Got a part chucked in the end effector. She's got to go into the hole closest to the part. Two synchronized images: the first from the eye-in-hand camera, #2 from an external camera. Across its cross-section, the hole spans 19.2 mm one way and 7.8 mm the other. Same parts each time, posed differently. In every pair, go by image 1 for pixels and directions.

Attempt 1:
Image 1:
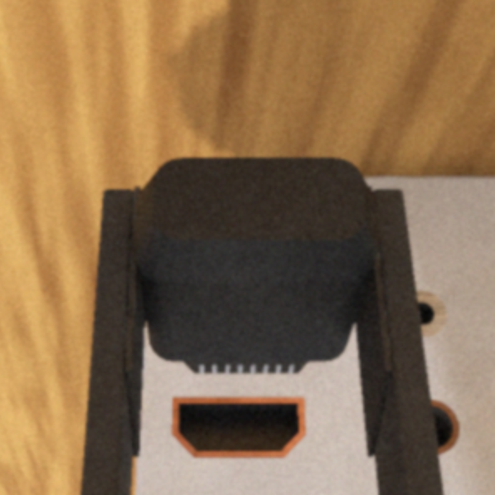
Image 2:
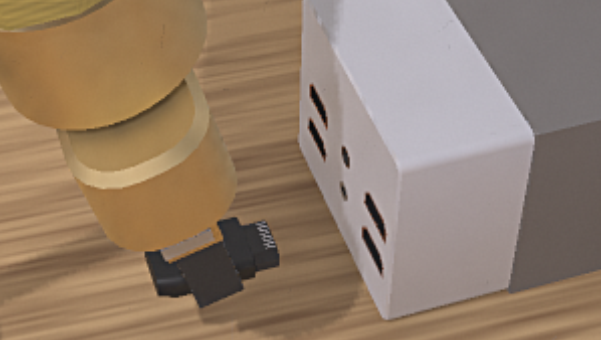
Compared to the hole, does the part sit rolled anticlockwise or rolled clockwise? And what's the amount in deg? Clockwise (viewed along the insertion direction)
0.0°

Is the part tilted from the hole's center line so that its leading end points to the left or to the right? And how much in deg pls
0.0°

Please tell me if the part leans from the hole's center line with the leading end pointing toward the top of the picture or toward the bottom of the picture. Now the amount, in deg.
0.0°
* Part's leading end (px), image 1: [245, 347]
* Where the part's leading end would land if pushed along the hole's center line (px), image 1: [238, 427]
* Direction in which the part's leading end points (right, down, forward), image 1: [0.00, 0.41, 0.91]

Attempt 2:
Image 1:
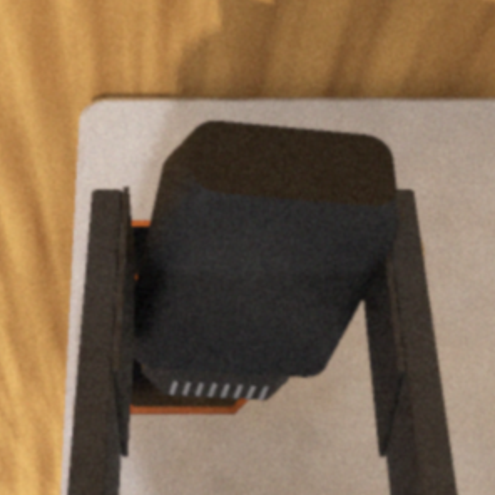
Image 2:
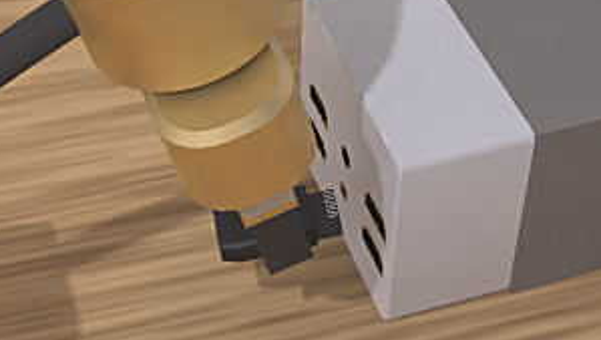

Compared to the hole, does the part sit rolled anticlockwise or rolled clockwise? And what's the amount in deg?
0.0°

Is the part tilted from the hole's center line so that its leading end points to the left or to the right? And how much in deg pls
9.8° left

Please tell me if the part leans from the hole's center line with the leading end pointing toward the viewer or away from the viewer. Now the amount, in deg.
9.3° toward
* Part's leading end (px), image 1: [215, 372]
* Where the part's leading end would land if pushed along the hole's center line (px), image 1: [214, 401]
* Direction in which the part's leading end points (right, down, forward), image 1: [-0.16, 0.55, 0.82]

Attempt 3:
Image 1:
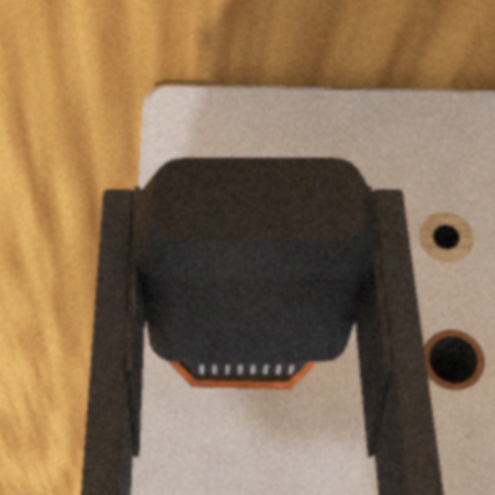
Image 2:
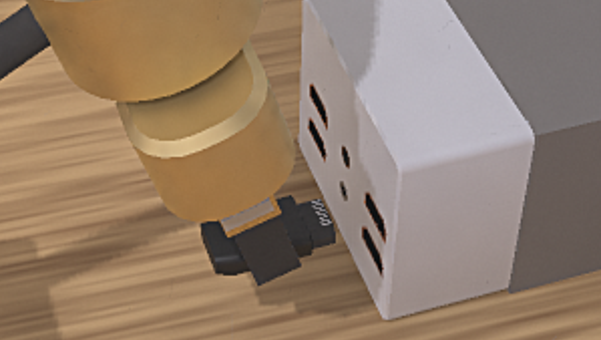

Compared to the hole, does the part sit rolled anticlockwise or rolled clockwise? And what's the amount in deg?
1.3° anticlockwise

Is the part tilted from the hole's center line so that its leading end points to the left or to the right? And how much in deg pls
0.0°

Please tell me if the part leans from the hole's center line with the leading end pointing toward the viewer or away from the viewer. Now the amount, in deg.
1.4° toward
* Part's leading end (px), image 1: [245, 347]
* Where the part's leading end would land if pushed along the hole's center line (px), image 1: [242, 386]
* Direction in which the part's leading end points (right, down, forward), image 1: [0.00, 0.41, 0.91]

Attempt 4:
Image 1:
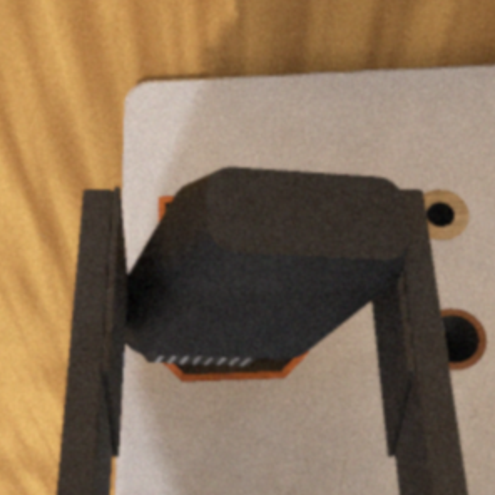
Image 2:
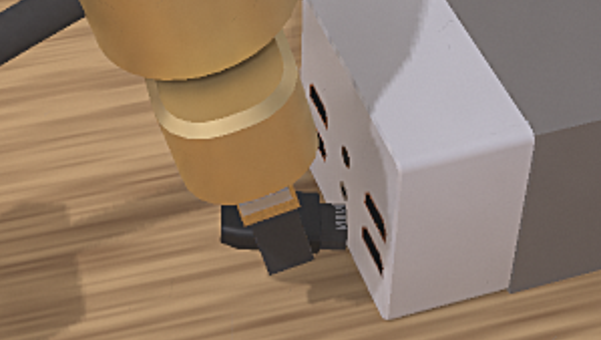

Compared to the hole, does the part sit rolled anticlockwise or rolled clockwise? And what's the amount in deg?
1.8° anticlockwise

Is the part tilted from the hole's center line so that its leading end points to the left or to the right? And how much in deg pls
17.2° left

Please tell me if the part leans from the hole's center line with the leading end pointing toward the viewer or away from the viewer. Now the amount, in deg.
7.9° away
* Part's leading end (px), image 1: [197, 337]
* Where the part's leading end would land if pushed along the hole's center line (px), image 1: [205, 370]
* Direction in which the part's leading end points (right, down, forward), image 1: [-0.24, 0.35, 0.90]

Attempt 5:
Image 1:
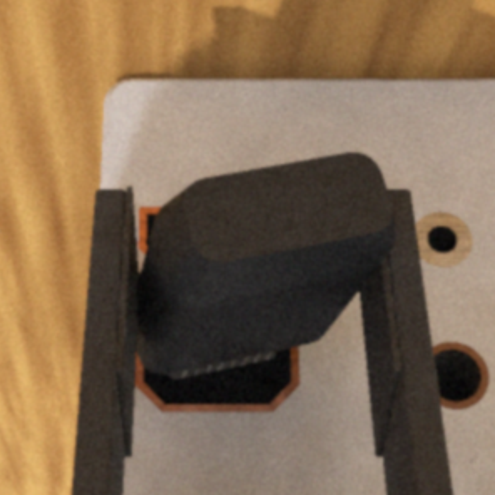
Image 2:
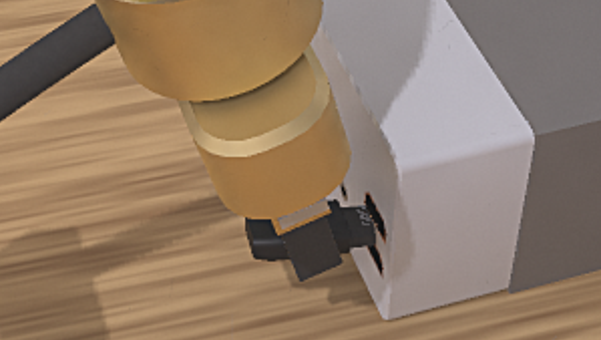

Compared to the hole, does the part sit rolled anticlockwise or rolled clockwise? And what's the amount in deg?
14.8° anticlockwise

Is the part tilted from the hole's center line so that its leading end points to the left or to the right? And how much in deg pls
8.5° left

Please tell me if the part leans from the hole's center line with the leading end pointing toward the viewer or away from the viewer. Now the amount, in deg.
1.4° away
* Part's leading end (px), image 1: [217, 342]
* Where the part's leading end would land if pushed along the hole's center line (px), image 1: [217, 347]
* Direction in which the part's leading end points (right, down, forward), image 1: [-0.15, 0.38, 0.91]
